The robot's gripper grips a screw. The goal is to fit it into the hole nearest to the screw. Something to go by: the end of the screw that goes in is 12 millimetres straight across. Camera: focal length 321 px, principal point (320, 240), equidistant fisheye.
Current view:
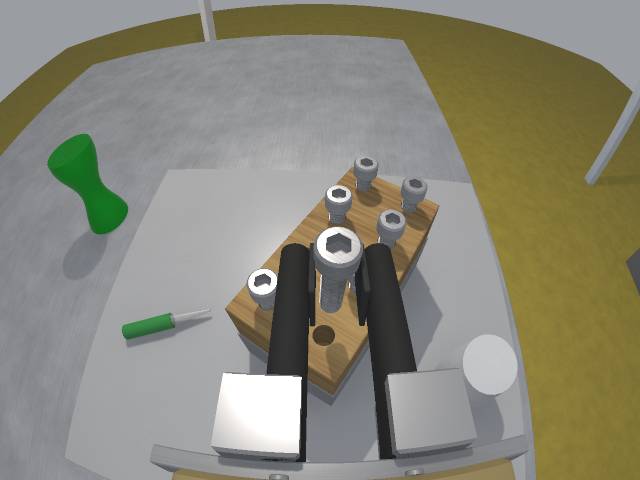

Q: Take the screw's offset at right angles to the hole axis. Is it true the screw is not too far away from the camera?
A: No
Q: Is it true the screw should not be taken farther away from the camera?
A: Yes
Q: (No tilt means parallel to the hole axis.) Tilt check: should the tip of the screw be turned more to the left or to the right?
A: right
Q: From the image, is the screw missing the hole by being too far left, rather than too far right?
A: No
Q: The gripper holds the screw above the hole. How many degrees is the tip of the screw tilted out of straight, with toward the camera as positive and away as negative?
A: -2°
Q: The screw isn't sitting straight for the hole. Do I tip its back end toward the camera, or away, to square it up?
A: Away
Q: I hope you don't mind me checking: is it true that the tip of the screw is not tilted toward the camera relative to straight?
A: Yes
